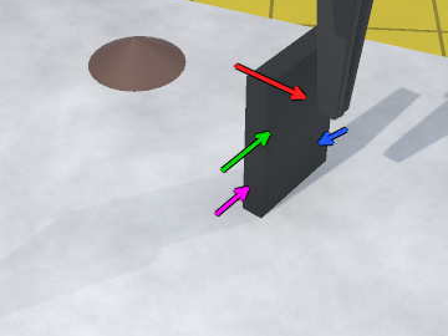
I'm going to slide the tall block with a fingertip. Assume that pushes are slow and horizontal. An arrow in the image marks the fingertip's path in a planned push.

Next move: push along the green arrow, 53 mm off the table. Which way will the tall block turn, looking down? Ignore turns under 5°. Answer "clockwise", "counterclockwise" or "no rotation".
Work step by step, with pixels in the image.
The push goes from [223, 169] to [267, 133].
In the image, it goes mostly right.
The center of mass is at [289, 122]. Projected to the push's height, it's at [290, 108].
The push's line passes through the center of mass.
Pushing right, through the center of mass, slides it with almost no turn.
Answer: no rotation
